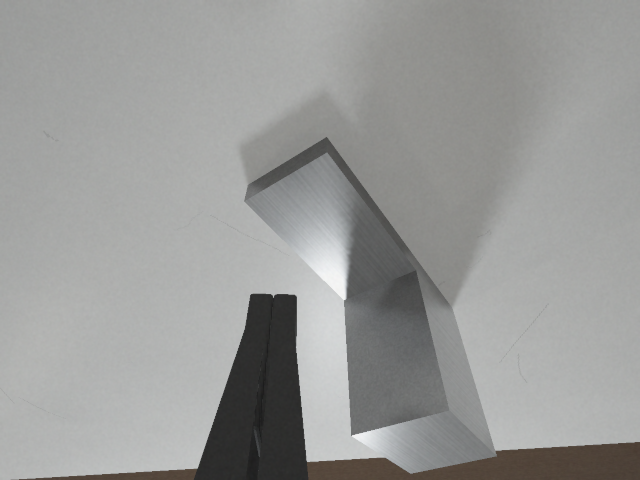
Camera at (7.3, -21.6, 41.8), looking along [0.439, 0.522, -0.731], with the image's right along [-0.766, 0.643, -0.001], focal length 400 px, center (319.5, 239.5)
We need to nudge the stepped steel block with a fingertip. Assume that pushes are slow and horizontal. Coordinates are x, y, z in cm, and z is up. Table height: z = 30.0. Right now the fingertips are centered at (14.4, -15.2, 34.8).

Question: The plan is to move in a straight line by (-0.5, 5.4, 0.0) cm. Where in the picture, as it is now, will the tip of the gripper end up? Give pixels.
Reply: (391, 376)

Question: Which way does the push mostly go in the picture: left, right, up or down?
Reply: right

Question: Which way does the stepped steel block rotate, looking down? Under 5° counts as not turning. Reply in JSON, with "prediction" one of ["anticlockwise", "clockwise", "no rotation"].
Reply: {"prediction": "no rotation"}
